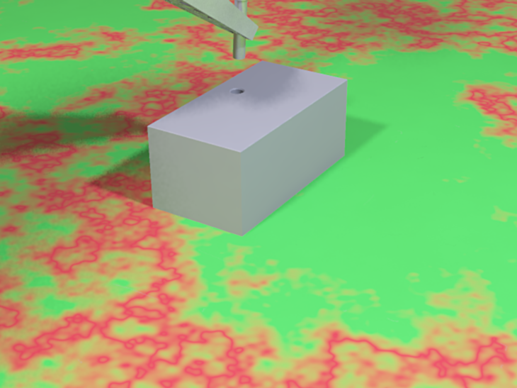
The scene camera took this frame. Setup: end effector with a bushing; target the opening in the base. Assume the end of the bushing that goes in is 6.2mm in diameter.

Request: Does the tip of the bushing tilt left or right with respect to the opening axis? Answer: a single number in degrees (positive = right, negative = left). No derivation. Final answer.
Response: -3
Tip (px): (238, 56)
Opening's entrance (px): (236, 90)
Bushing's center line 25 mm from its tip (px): (240, 8)
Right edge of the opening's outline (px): (243, 90)
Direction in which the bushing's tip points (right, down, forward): [-0.04, 0.84, 0.54]
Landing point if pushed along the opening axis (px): (239, 90)
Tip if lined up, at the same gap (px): (236, 57)
